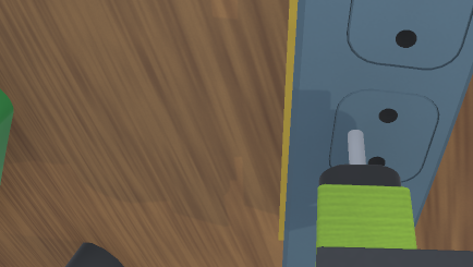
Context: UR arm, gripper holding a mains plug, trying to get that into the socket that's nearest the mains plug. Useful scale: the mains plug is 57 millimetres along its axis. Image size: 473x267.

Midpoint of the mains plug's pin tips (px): (353, 156)
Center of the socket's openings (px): (382, 140)
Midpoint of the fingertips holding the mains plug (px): (355, 254)
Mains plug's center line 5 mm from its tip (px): (354, 169)
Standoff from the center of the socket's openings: 4.5 mm
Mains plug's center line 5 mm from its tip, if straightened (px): (353, 169)
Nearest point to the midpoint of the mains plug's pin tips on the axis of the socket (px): (383, 150)
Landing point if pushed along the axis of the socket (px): (352, 146)
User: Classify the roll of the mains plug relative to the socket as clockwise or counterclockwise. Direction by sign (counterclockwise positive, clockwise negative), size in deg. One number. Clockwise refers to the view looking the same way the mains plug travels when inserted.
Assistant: +4
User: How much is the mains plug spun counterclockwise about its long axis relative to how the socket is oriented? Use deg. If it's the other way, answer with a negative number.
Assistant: +4
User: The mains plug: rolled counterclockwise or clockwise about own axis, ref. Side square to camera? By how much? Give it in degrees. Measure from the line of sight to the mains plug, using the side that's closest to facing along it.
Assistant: 6° clockwise
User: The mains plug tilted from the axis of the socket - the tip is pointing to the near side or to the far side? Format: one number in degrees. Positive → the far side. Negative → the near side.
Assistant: -3
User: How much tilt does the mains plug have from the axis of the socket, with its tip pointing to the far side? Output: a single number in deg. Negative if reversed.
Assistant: -3
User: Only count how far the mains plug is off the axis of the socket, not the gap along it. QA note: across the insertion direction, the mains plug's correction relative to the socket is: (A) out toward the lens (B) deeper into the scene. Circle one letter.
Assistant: A
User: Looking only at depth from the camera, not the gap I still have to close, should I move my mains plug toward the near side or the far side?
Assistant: Toward the near side.
